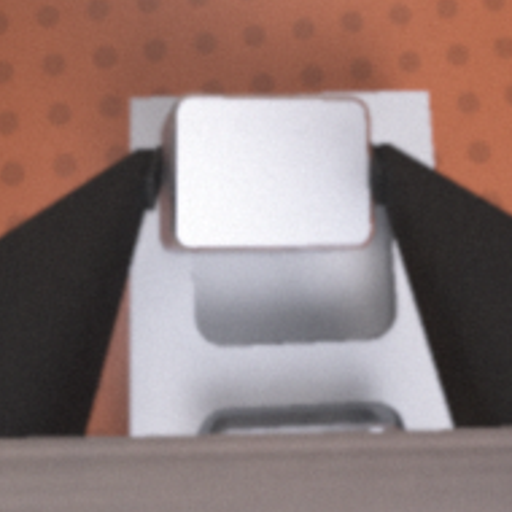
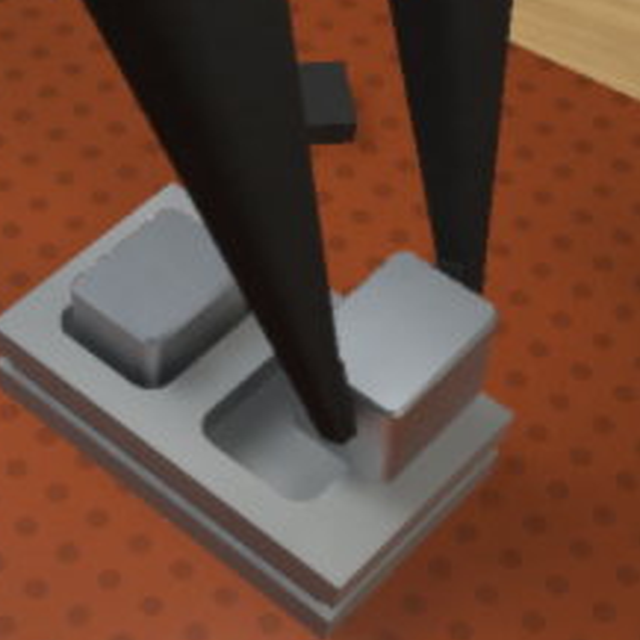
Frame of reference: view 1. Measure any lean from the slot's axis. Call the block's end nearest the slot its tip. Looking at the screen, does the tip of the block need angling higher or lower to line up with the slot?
Lower
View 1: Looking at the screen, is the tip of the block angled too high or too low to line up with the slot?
Too high
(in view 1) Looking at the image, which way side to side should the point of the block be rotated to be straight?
Right
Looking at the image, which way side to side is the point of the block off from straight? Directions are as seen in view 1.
Left
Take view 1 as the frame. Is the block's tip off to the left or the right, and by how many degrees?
The left, 6°
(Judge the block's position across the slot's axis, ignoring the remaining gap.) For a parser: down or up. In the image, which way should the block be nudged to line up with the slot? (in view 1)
down
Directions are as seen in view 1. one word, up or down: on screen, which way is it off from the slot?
up
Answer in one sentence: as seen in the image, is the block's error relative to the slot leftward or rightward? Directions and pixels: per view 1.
Its error is leftward.
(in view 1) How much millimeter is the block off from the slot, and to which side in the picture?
8.4 mm to the left
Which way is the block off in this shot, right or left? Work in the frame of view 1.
It's off to the left.
